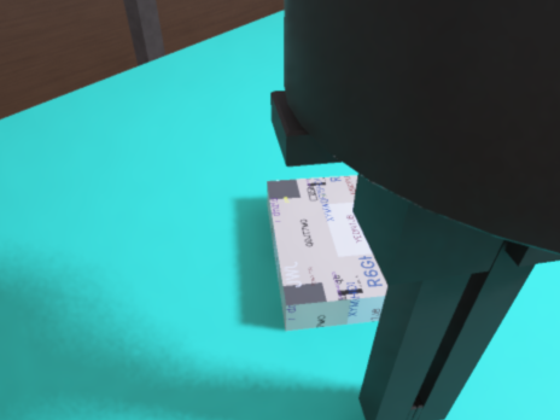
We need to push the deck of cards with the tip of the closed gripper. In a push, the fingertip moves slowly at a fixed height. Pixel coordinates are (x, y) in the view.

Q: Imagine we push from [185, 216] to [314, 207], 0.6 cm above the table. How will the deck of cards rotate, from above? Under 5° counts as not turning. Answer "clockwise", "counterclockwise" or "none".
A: clockwise
